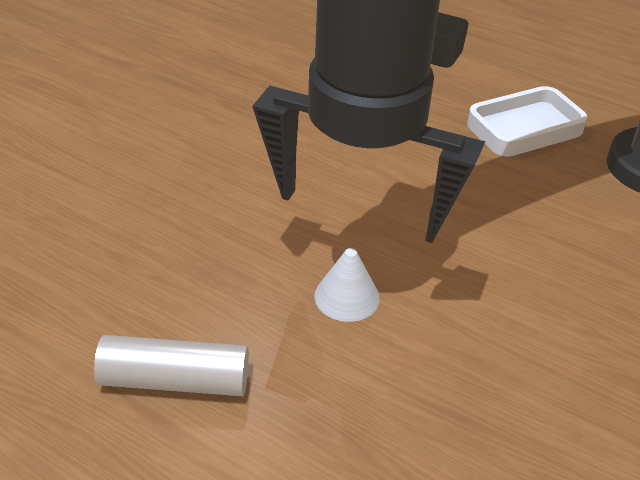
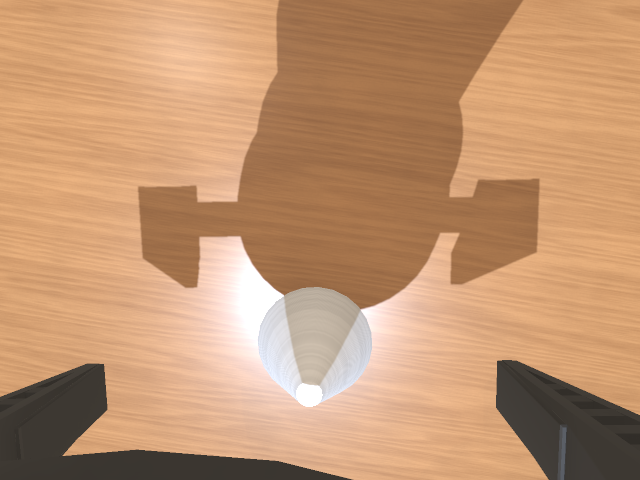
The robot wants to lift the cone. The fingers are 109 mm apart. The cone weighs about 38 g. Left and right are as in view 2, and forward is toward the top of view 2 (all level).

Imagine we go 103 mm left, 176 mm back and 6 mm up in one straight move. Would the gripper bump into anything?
No
